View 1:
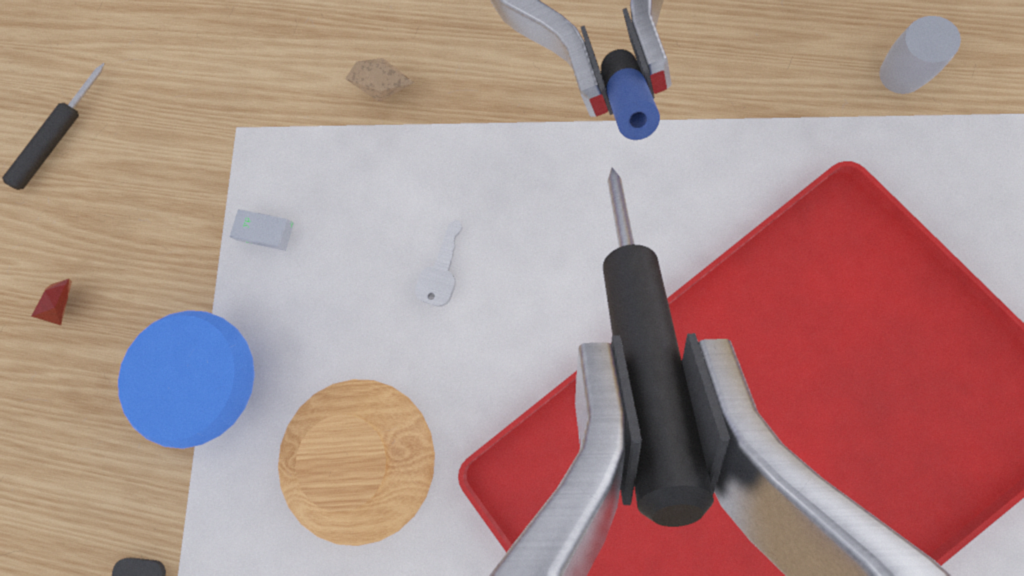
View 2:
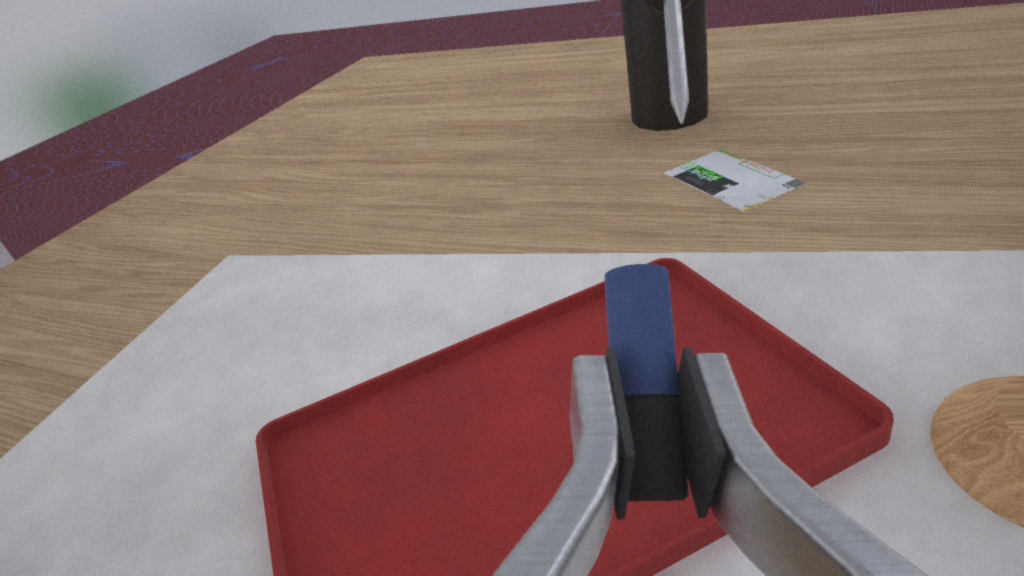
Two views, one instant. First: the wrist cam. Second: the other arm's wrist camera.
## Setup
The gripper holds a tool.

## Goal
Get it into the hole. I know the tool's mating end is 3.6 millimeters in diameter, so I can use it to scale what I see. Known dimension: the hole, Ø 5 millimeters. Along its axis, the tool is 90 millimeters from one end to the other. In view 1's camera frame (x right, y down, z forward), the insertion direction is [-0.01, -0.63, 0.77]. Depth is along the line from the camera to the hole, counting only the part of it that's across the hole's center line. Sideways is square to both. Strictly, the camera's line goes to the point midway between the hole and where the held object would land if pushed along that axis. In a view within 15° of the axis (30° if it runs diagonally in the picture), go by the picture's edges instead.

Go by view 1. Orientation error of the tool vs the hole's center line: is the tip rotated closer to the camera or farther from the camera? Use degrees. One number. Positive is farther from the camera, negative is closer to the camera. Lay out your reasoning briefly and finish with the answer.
Tip at (612, 168)
50 mm back along its center line: (640, 320)
If it were straight, that would be at (646, 298)
The difference has a component of 20.9 px farther from the camera
At about 3.86 px/mm, that's 20.9 / 3.86 = 5.4 mm
Its tail end leans asin(5.4 / 50) = 6° that way, so its tip points closer to the camera
=> -6
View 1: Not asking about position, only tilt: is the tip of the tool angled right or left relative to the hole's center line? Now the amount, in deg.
right, 3 deg
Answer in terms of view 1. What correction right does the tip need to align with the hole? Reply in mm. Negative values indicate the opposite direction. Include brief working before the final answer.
Tip at (612, 168), hole at (638, 120)
Gap along the axis ≈ 29.2 mm
Pushed straight in, it lands at (598, 117)
Its miss has a component of 37.1 px left
Scale that way ≈ 3.64 px/mm
Offset = 37.1 / 3.64 = 10.2 mm
=> 10.2
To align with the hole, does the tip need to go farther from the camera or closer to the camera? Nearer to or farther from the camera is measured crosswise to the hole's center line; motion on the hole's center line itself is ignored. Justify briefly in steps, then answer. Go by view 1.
View 1: tip at (612, 168), hole at (638, 120)
View 2: tip at (681, 122), hole at (636, 274)
Let g be the gap along the axis, d the offset away from view 1's camera, and s the offset to the right in view 1
s ≈ -10.2 mm
In view 1 it looks 8.2 mm out along the axis: 0.46 g + 0.89 d + 0.05 s = 8.2
In view 2 it looks 28.9 mm out along the axis: 0.95 g - 0.29 d + 0.05 s = 28.9
Solving: g = 29.3 mm, d = -5.4 mm
=> farther
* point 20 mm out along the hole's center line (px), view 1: (651, 154)
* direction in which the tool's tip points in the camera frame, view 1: [-0.01, -0.72, 0.69]
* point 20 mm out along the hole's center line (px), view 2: (628, 179)
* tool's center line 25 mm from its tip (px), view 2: (673, 25)
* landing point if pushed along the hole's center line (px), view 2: (696, 263)
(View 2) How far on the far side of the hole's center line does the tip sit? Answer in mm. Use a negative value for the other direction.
-2.9
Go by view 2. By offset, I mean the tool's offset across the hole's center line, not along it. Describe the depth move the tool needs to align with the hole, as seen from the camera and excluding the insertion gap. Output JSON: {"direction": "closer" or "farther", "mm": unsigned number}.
{"direction": "farther", "mm": 2.9}
